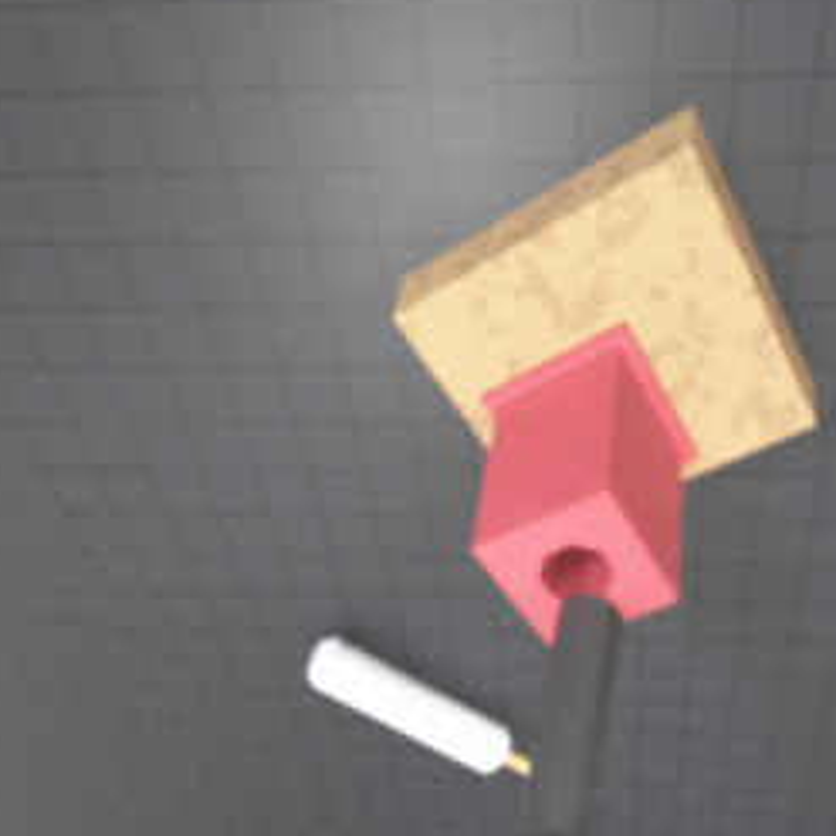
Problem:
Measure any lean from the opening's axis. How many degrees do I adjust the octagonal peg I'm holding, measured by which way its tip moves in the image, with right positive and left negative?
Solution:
-4°

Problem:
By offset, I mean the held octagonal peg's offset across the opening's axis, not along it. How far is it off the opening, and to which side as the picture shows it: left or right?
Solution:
2 mm to the right

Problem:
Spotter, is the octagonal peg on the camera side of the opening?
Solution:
No

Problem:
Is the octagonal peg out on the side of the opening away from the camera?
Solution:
Yes

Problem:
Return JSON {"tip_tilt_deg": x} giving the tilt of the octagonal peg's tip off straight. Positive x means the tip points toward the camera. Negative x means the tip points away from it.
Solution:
{"tip_tilt_deg": 8}

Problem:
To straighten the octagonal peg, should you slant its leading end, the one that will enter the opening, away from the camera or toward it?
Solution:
away

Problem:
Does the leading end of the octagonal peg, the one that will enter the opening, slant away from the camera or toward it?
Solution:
toward
